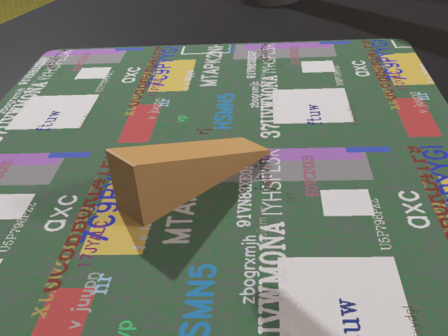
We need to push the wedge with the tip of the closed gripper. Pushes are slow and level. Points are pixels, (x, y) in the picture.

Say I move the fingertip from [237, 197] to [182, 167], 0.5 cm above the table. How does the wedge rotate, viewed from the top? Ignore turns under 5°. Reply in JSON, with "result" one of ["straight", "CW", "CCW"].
{"result": "CCW"}
